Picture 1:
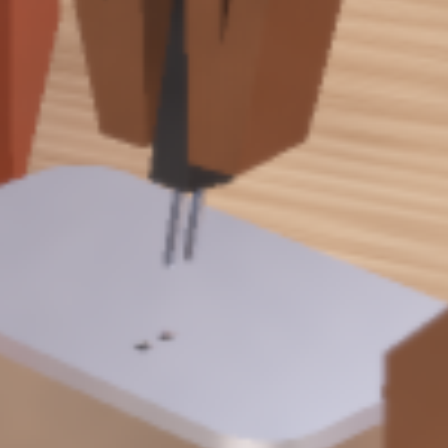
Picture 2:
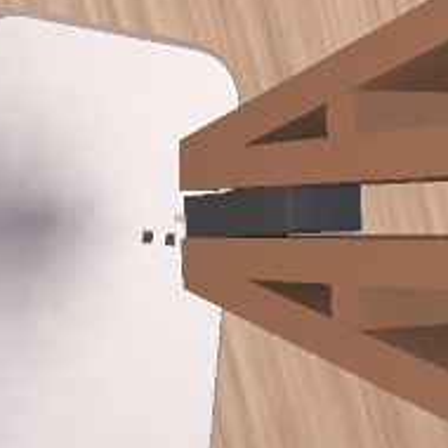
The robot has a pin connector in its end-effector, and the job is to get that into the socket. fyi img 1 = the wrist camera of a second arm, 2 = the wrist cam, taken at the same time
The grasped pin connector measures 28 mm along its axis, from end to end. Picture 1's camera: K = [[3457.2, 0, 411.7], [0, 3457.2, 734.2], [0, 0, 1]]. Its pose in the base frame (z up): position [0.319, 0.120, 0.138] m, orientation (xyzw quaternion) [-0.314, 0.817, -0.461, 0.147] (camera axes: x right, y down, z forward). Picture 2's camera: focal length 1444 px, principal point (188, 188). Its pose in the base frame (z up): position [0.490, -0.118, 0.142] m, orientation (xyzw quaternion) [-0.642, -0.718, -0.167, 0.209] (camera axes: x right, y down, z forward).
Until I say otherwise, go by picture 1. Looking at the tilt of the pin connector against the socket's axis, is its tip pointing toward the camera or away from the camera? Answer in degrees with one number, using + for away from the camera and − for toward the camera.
-8
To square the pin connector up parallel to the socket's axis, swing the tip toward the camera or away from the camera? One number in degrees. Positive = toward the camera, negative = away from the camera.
-8
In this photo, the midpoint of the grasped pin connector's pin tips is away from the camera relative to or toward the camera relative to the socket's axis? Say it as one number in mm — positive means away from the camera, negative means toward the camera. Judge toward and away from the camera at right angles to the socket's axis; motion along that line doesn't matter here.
-0.7
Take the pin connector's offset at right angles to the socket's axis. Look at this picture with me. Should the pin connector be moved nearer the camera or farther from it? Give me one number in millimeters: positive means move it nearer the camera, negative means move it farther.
-0.7 mm
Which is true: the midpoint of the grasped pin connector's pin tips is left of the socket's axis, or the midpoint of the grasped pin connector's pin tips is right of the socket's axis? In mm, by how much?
1.8 mm right
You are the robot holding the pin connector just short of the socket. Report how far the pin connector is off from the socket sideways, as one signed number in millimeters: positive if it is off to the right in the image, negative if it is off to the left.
+1.8 mm
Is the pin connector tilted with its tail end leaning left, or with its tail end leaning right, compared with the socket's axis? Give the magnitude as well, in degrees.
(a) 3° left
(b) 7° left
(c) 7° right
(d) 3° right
c
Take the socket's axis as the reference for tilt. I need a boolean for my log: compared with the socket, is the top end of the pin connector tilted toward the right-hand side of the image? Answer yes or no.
yes
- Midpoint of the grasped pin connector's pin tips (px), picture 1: (179, 263)
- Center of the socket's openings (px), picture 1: (154, 340)
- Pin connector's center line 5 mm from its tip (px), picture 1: (189, 197)
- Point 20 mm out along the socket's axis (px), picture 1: (157, 89)
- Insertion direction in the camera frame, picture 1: [-0.05, 0.85, 0.53]
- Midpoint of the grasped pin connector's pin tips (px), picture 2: (191, 217)
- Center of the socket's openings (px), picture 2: (160, 238)
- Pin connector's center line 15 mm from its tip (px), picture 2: (256, 213)
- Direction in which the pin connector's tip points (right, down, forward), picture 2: [-0.35, 0.04, 0.94]
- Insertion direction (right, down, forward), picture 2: [-0.51, 0.03, 0.86]
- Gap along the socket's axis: 6.7 mm
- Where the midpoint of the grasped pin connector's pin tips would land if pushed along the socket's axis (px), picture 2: (155, 218)
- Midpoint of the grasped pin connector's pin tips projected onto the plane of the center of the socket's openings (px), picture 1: (178, 345)
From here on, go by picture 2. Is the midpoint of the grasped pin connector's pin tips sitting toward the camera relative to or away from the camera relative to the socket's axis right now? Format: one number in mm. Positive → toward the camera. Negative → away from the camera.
0.5
